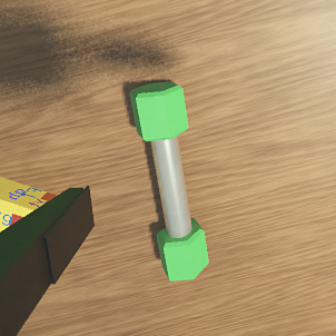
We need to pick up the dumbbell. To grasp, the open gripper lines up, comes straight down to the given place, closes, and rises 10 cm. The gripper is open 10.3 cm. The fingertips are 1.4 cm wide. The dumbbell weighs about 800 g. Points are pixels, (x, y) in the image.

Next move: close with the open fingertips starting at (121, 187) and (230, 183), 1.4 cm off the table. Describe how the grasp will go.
It's held firmly, and lifts cleanly.
